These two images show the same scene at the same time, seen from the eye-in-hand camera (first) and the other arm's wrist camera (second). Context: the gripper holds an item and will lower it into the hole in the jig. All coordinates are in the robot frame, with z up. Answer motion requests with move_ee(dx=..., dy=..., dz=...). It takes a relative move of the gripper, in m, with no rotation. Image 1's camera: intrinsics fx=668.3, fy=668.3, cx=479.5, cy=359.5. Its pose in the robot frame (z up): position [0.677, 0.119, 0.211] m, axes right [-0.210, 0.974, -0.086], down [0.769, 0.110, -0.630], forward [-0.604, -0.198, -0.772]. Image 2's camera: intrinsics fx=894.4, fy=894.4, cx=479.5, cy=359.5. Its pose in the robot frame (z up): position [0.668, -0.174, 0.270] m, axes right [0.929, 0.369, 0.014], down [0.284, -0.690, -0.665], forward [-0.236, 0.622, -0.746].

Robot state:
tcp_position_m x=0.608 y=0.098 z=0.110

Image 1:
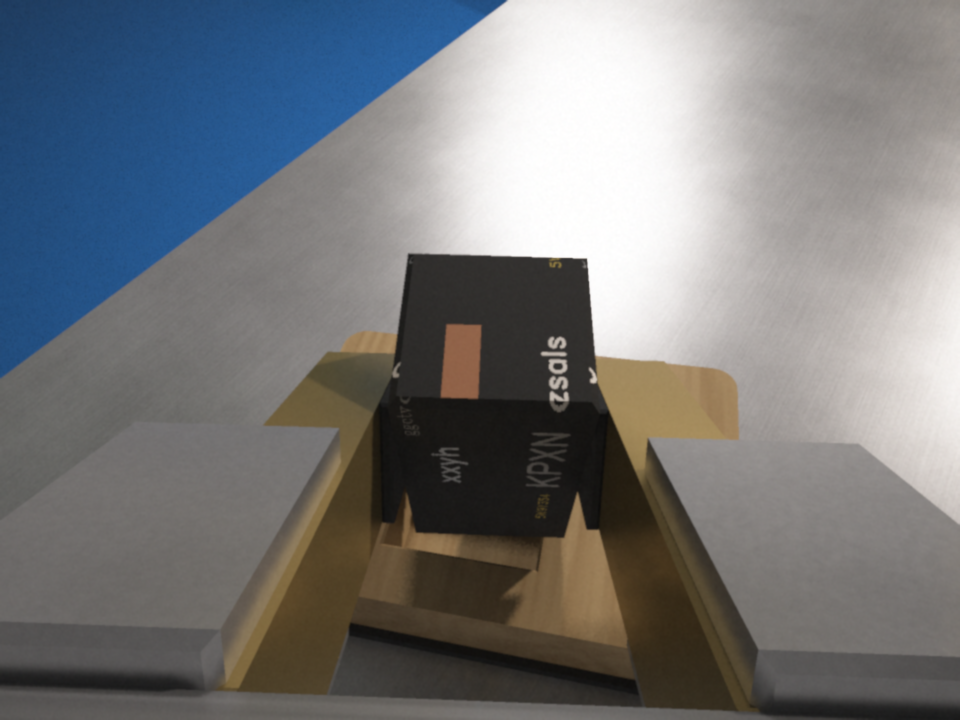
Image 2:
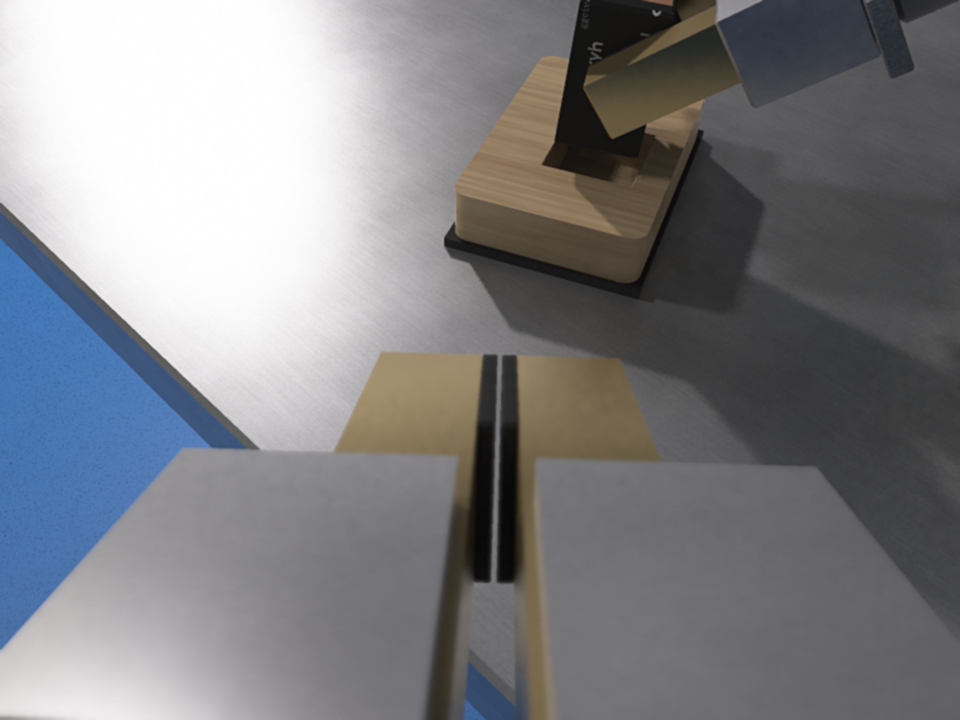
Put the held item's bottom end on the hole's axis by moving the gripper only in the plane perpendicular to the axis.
move_ee(dx=0.002, dy=-0.004, dz=0.000)
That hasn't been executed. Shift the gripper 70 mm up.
move_ee(dx=0.000, dy=0.000, dz=0.070)
